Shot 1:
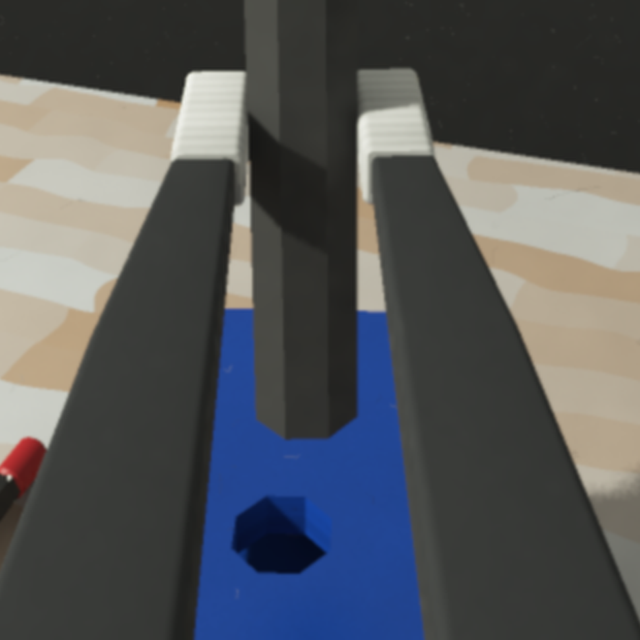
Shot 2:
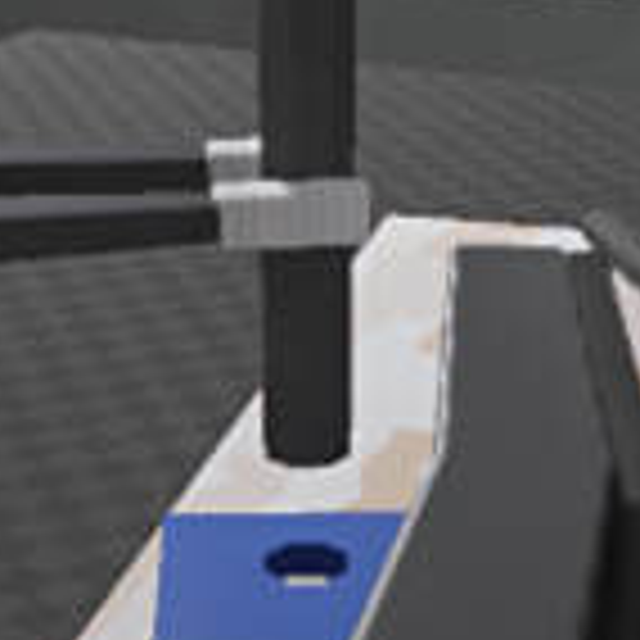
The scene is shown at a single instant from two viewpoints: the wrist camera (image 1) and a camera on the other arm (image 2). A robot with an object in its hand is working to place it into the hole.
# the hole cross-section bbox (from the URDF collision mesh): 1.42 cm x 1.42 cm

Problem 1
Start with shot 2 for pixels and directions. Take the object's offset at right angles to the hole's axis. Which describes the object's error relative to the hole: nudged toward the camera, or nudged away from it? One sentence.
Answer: It's nudged toward the camera.
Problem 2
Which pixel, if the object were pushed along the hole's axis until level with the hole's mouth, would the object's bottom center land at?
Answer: (307, 573)
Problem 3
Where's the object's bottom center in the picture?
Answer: (307, 449)
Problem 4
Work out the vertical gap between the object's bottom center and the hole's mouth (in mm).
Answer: 22.4
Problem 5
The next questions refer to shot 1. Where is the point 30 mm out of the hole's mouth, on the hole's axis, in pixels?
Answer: (278, 356)
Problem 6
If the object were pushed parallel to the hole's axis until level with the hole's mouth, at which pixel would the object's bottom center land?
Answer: (308, 533)
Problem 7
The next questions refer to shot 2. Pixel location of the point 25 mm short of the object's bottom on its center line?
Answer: (306, 302)
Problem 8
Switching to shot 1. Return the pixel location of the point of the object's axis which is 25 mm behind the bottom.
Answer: (304, 246)
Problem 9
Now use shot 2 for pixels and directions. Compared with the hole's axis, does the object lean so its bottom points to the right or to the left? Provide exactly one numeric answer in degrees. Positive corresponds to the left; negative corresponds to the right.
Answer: 0
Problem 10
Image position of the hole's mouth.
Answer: (306, 562)
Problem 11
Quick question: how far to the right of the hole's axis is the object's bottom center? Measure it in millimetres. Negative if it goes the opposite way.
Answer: 0.2
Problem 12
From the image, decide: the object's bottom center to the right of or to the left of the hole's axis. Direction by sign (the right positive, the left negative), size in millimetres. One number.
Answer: 0.2
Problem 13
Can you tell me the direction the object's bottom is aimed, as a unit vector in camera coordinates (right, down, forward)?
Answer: [0.02, 0.91, 0.40]
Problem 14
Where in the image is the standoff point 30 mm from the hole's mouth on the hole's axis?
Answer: (305, 396)
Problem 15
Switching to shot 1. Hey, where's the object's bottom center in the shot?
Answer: (306, 403)
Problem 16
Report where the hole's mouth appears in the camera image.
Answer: (282, 533)
